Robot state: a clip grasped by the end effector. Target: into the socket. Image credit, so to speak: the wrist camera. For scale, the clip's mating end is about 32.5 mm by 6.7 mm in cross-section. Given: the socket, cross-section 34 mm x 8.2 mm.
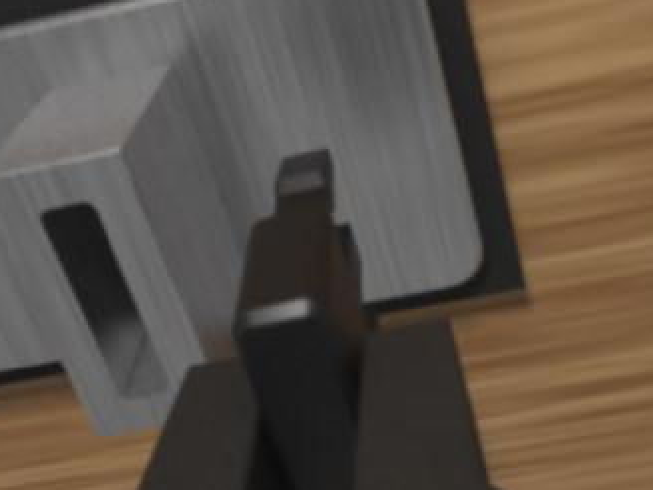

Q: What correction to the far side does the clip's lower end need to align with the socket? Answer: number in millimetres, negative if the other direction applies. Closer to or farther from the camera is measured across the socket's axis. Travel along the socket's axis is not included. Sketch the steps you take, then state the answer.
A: Leading end at [332, 245], socket at [108, 306]
Gap along the axis ≈ 0.9 mm
Pushed straight in, it lands at [333, 241]
Its miss has a component of 122.3 px to the near side
Scale that way ≈ 5.88 px/mm
Offset = 122.3 / 5.88 = 20.8 mm
Answer: +20.8

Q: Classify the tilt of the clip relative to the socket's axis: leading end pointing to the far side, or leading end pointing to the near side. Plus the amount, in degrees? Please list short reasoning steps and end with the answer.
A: Leading end at [332, 245]
30 mm back along its center line: [327, 394]
If it were straight, that would be at [314, 395]
The difference has a component of 4.9 px to the near side
At about 7.32 px/mm, that's 4.9 / 7.32 = 0.7 mm
Its rear end leans asin(0.7 / 30) = 1° that way, so its leading end points to the far side
Answer: 1° to the far side
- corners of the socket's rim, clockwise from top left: [36, 211], [92, 200], [173, 391], [121, 401]
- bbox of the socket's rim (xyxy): [36, 200, 173, 401]
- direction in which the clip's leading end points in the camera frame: [-0.04, -0.41, 0.91]
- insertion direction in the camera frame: [0.01, -0.42, 0.91]
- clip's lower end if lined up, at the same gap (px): [106, 310]
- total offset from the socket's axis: 34.4 mm
